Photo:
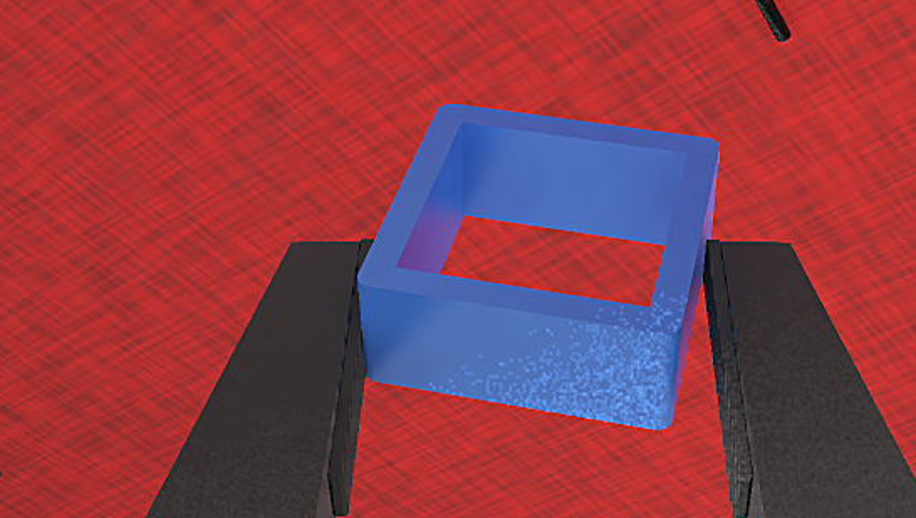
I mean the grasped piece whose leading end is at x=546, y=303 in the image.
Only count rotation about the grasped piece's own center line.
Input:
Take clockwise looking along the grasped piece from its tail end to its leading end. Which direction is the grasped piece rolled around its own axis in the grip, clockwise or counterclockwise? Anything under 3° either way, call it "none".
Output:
clockwise
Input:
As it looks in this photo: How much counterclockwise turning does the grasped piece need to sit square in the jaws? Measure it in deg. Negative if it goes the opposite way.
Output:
13
